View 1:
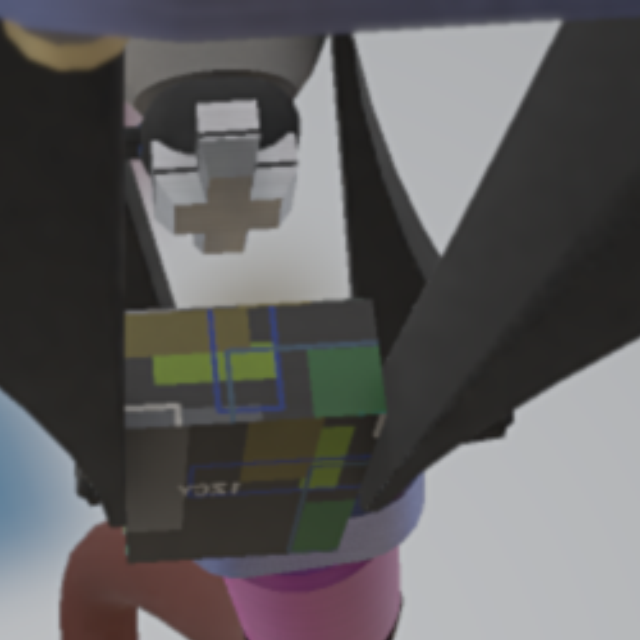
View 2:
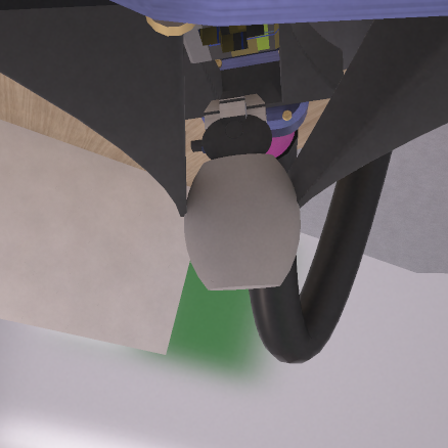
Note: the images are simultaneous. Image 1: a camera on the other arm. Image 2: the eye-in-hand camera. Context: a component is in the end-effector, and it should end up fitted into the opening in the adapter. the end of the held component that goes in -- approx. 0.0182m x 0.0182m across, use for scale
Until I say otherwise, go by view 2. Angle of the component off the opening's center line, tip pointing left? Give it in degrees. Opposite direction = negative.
0
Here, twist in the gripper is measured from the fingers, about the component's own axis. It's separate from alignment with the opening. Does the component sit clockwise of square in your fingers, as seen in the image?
No
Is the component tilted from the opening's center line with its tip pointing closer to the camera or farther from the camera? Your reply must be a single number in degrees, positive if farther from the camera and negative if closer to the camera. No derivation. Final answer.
0
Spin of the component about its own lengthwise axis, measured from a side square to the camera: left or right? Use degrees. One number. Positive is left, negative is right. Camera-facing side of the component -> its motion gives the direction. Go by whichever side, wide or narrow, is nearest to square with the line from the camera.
6
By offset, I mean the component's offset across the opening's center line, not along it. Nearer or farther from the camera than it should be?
farther
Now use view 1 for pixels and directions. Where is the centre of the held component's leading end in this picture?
(227, 217)
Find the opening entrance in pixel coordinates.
(240, 369)
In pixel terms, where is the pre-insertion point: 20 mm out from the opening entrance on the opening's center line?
(227, 235)
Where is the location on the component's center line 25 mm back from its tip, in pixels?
(211, 59)
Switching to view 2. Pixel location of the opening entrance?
(231, 32)
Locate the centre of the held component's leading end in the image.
(235, 101)
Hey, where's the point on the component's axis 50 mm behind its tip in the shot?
(242, 263)
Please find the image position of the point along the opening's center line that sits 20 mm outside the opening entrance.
(234, 95)
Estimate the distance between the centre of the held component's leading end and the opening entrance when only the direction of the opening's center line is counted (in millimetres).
20.2 mm
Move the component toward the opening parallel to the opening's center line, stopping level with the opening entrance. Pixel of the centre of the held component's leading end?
(231, 38)
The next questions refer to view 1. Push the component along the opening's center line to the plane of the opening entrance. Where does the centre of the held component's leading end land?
(239, 354)
